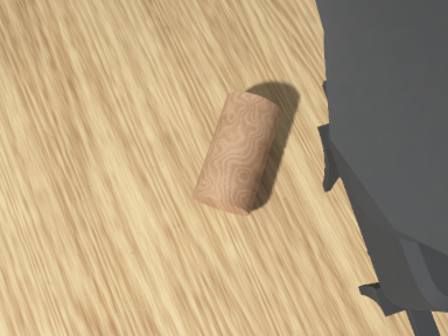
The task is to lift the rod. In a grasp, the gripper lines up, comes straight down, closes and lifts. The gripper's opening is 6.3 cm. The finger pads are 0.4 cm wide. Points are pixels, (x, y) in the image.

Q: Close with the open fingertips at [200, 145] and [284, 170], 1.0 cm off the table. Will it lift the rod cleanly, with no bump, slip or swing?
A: Yes
